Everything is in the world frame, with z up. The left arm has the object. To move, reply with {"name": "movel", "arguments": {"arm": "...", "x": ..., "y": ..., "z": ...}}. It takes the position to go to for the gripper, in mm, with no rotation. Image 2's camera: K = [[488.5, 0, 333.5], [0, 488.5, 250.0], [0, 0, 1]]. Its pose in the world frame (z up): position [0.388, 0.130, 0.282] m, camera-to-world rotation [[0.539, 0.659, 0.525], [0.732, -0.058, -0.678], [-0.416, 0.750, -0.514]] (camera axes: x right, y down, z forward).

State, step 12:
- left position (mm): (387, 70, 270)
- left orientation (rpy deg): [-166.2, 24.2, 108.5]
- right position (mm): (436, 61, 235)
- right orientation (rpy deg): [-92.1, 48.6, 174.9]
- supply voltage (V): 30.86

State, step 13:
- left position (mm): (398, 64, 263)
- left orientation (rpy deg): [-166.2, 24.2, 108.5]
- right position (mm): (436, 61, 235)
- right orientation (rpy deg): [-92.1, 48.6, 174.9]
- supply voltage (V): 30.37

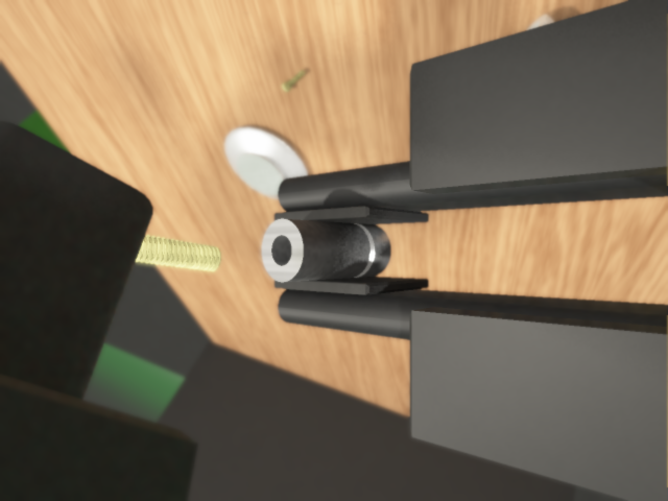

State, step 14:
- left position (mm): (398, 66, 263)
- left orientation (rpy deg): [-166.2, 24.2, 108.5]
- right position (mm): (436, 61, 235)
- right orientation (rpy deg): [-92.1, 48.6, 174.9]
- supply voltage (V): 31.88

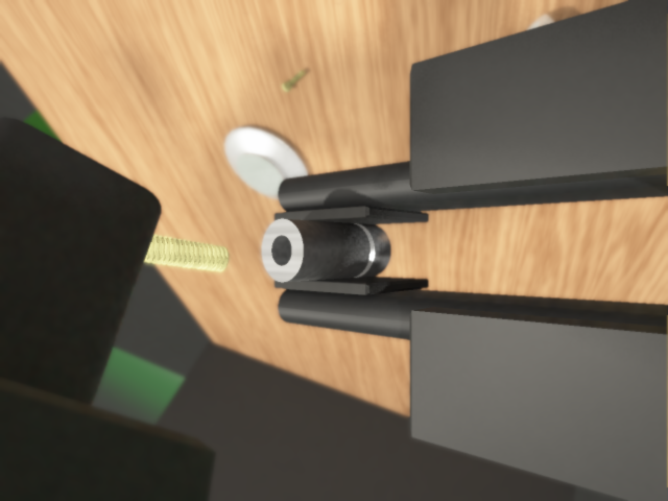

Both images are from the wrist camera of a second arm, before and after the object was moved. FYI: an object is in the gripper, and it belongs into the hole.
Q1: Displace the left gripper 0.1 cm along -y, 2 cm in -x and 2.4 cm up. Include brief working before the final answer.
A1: Now at (398, 66, 263)
Move by (-20, -1, 24)
x: 398 - 20 = 378
y: 66 - 1 = 65
z: 263 + 24 = 287
Final answer: {"name": "movel", "arguments": {"arm": "left", "x": 378, "y": 65, "z": 287}}

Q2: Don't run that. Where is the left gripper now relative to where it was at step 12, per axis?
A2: (11, -4, -7)

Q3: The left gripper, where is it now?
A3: (398, 66, 263)

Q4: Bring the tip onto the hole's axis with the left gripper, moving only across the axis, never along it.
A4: {"name": "movel", "arguments": {"arm": "left", "x": 397, "y": 69, "z": 262}}
